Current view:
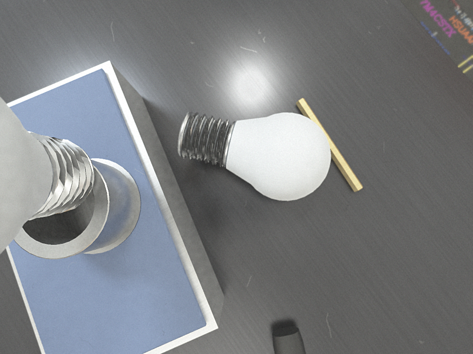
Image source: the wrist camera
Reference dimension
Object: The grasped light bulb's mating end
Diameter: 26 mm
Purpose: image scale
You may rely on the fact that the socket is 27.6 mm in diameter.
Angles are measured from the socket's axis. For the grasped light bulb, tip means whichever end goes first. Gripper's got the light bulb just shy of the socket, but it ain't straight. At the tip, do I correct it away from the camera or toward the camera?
Toward

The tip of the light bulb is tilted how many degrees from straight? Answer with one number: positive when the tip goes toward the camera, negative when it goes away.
-2°

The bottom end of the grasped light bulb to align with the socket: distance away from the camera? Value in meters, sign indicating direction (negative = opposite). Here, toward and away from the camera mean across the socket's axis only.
0.0007

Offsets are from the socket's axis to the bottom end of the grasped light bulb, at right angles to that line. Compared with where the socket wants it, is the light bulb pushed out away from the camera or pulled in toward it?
Pulled in

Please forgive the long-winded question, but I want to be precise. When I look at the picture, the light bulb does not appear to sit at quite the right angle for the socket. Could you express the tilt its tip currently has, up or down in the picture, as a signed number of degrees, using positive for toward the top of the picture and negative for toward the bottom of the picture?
+6°

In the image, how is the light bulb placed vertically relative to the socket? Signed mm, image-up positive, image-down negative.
+10.2 mm

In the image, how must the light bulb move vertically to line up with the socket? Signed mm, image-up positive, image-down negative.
-10.2 mm

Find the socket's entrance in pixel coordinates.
[55, 204]

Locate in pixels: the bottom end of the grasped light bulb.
[59, 175]

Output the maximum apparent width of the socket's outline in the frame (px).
81

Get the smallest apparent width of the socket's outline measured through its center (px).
75

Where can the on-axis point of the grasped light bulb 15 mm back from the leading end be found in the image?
[31, 175]

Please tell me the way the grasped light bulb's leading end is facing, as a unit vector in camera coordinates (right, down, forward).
[0.00, 0.00, 1.00]

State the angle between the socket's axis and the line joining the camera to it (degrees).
32

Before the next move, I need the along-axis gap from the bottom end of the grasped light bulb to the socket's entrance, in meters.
0.0014

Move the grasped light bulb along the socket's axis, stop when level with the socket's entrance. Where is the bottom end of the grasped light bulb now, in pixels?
[62, 176]

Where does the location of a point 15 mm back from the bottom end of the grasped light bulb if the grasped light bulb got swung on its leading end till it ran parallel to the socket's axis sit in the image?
[30, 170]
